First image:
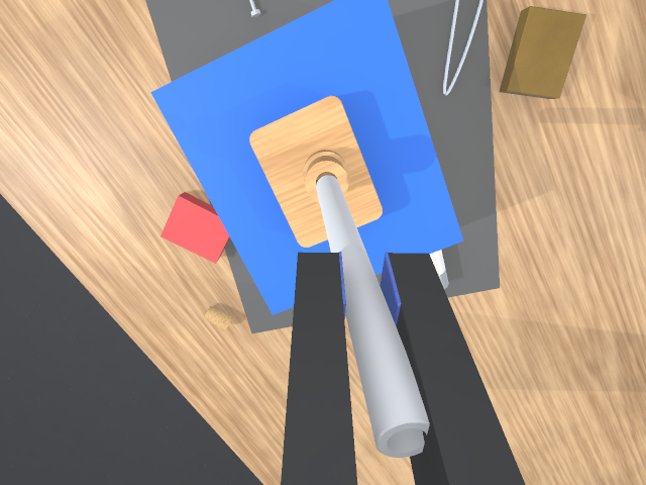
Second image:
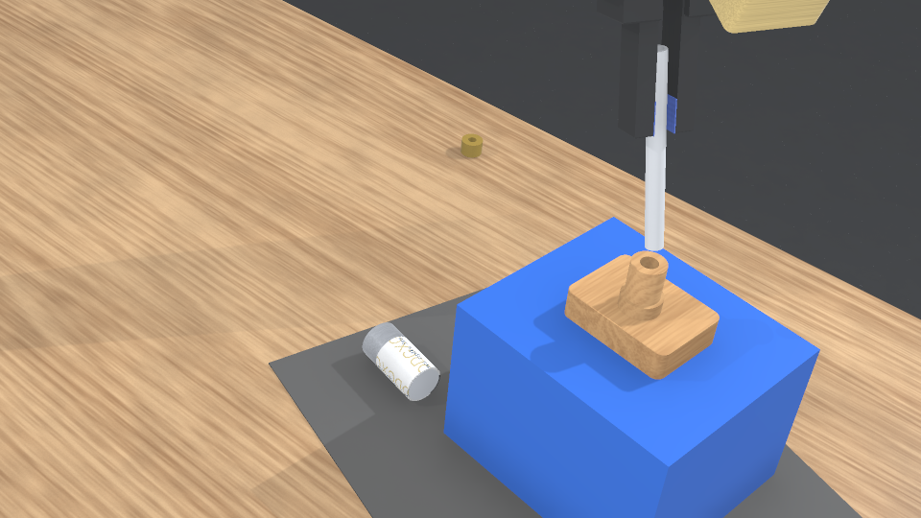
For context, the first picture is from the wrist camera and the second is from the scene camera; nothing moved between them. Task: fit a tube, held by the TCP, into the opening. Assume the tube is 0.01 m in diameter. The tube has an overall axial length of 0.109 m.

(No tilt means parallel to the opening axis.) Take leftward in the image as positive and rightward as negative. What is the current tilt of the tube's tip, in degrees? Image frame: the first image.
5°

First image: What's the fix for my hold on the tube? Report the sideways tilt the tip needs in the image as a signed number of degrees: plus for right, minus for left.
5°

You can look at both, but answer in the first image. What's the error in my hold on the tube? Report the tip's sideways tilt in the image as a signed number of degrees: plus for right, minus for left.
-5°

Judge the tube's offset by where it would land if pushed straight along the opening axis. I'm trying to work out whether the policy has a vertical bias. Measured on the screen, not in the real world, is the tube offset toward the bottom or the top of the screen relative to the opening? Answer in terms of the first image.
Top

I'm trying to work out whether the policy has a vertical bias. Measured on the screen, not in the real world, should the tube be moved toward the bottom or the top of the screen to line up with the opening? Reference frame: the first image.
Bottom

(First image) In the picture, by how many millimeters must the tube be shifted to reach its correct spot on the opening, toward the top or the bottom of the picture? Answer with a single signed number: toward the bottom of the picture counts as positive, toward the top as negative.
+0.7 mm

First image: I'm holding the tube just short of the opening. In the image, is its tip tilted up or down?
Up
